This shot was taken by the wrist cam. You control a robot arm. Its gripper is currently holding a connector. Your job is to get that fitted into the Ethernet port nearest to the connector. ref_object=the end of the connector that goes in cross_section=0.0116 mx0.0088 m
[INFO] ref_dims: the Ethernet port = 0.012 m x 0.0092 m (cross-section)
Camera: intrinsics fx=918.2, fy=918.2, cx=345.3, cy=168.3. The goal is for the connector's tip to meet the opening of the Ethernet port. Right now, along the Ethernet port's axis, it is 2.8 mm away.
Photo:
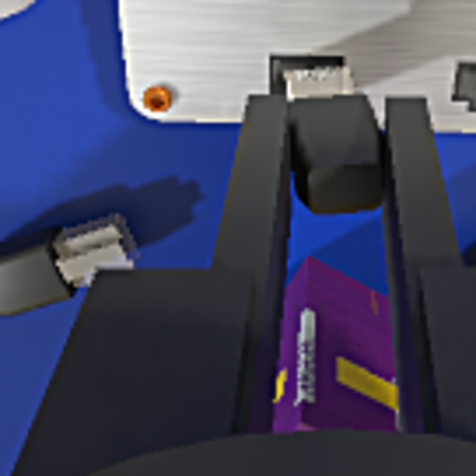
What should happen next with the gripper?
Tilt the connector's tail end 8° left and 7° away from the camera, pivoting on its tip. Turn it 3° clockwise, as seen from its tail end. Shift the connector 2.1 mm left. Then slide it straight in.
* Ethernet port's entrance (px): [306, 75]
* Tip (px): [317, 84]
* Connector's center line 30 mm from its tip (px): [340, 169]
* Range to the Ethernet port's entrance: 17.6 cm
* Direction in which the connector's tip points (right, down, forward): [-0.15, -0.53, 0.83]
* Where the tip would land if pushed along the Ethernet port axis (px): [317, 76]
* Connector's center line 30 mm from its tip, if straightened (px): [313, 187]
